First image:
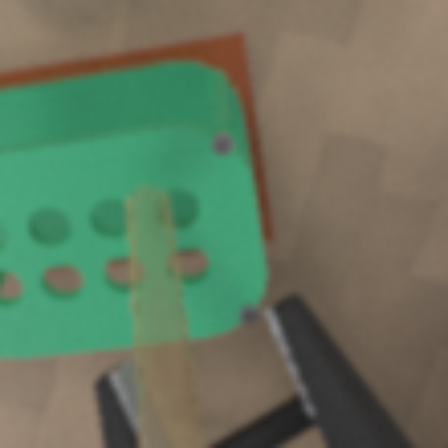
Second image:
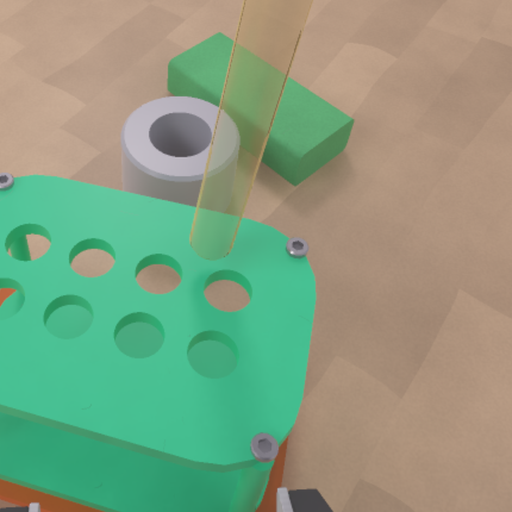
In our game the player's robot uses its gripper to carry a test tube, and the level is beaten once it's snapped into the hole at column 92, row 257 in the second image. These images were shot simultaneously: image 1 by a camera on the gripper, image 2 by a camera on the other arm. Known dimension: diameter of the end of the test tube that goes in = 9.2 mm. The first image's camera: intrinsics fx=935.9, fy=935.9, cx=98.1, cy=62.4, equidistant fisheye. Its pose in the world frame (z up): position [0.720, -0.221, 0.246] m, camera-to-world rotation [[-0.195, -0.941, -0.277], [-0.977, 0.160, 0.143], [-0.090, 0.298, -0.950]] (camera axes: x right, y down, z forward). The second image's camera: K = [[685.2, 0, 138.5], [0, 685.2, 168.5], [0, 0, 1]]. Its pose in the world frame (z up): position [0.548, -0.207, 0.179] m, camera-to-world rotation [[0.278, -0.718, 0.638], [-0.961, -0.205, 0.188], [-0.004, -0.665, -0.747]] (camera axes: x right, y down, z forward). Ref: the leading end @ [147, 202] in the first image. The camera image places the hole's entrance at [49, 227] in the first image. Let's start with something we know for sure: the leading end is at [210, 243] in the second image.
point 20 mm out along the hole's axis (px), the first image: [36, 269]
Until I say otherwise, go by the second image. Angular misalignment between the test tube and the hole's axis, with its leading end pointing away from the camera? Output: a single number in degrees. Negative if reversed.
4
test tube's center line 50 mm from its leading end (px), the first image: [161, 334]
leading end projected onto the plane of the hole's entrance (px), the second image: [208, 261]
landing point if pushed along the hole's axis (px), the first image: [149, 189]
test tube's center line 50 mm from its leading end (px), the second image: [258, 69]
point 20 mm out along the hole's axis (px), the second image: [86, 199]
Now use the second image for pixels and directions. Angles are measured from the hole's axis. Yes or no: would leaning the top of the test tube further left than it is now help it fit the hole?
yes
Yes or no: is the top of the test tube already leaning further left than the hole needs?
no
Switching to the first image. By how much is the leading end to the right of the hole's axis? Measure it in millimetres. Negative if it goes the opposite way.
20.7
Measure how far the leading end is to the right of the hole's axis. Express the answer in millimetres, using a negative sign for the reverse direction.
20.7
